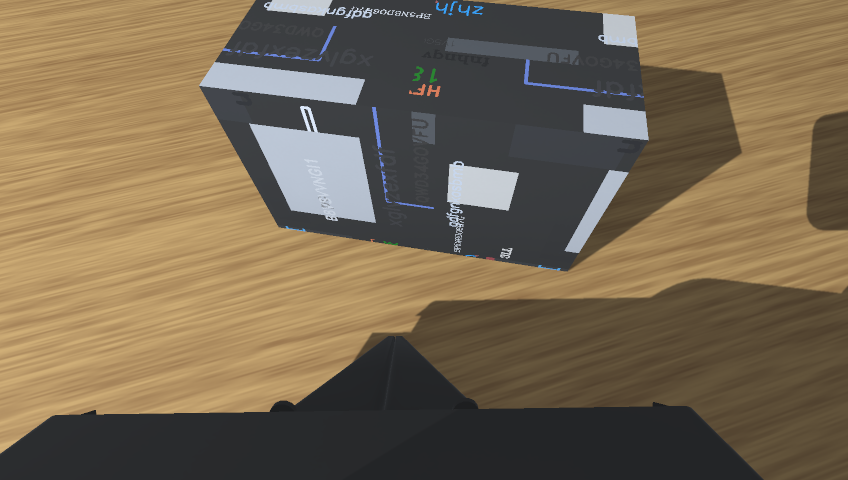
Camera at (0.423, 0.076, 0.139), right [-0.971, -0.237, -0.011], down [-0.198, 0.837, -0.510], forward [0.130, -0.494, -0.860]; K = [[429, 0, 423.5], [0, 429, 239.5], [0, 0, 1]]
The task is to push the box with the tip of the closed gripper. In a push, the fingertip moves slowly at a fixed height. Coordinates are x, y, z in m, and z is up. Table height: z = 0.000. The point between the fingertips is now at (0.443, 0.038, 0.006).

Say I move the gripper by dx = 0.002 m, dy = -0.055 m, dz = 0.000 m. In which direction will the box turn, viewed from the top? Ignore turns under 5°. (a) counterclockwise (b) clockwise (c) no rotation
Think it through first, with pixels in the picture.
The push goes from (395, 341) to (428, 203).
In the picture, it goes mostly up.
The center of mass is at (429, 138). Projected to the push's height, it's at (429, 188).
The push's line passes through the center of mass.
Pushing up, through the center of mass, slides it with almost no turn.
Answer: c
